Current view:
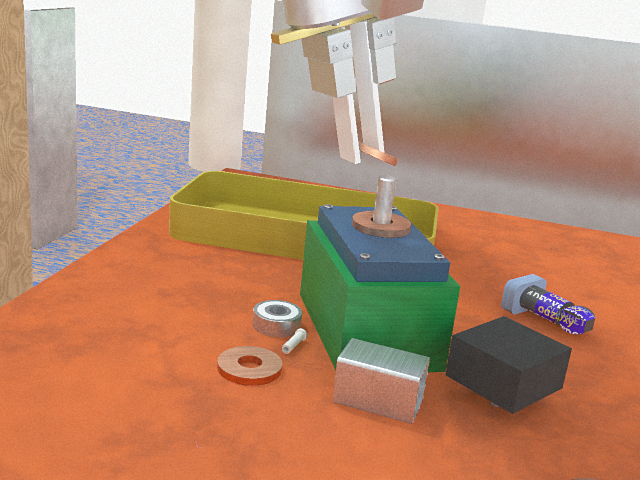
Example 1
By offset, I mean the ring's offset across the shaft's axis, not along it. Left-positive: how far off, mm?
14.3 mm
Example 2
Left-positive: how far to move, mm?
-14.3 mm
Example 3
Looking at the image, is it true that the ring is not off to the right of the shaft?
Yes
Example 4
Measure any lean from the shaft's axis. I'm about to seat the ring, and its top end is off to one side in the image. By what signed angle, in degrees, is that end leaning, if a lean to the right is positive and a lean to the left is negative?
17°
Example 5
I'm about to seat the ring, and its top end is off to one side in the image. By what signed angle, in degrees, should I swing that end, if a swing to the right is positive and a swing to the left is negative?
-17°
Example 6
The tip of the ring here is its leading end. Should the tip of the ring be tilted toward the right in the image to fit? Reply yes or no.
yes
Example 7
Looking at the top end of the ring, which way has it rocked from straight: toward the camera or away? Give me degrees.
Away from the camera, 13°
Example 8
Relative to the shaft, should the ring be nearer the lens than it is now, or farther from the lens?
Nearer
